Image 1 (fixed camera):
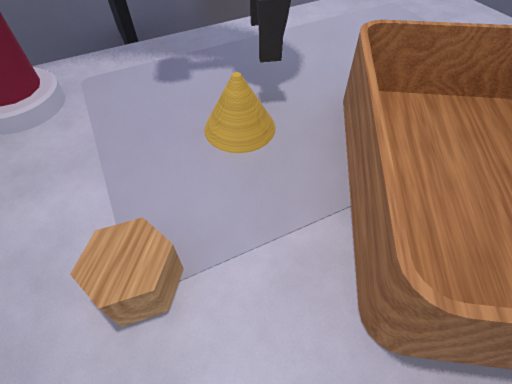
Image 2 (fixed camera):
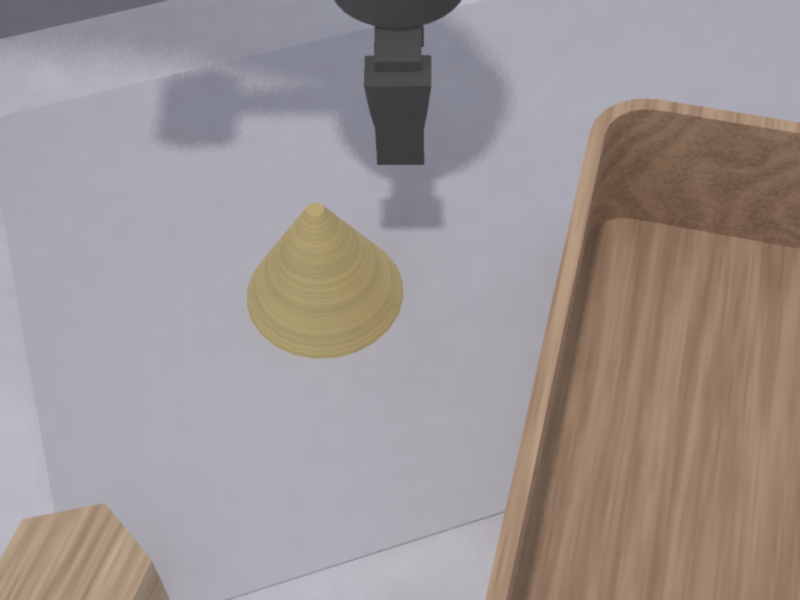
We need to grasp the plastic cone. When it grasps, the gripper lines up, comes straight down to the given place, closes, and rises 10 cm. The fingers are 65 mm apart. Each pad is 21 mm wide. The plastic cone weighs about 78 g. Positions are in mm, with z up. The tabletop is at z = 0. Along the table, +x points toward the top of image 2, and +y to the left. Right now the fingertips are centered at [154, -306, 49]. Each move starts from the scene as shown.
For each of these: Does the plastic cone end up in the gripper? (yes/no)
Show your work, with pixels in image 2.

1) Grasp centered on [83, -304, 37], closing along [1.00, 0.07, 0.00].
Open fingertips: [391, 177] and [402, 295]
Their height above the table: 37 mm
Way in: clear.
Between the pads: nothing. They close 8 mm to the side of it.
Answer: no

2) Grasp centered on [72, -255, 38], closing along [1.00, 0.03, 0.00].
Open fingertips: [283, 195] and [279, 316]
Their height above the table: 38 mm
Way in: clear.
The fingers overlap it by 17 mm from their tips.
They meet a corner or a slope.
That's too steep for friction to hold.
Answer: no
